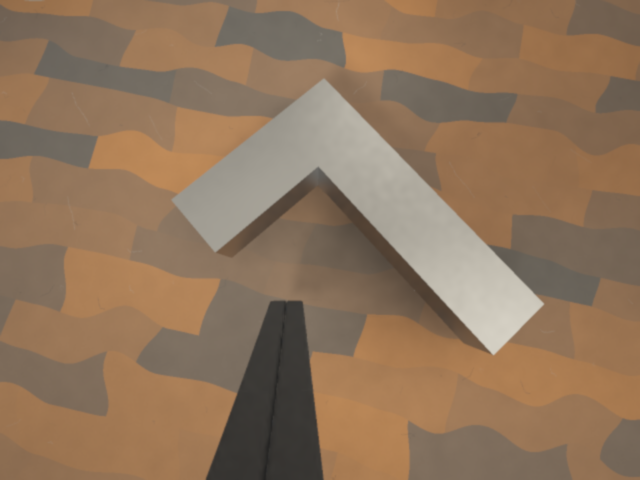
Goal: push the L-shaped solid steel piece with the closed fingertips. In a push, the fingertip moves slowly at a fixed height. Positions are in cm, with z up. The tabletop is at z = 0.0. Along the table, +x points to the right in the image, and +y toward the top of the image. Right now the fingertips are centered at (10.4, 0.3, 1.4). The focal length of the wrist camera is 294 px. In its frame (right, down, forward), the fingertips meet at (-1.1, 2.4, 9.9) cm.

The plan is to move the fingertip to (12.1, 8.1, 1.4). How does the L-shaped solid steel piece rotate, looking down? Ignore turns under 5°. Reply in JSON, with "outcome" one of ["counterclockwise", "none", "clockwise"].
{"outcome": "clockwise"}

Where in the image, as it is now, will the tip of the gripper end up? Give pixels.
(336, 99)

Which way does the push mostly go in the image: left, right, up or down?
up

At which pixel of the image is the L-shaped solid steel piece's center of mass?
(352, 207)

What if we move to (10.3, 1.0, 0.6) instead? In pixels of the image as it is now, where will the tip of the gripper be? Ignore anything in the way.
(288, 290)

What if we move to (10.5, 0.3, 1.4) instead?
(291, 311)
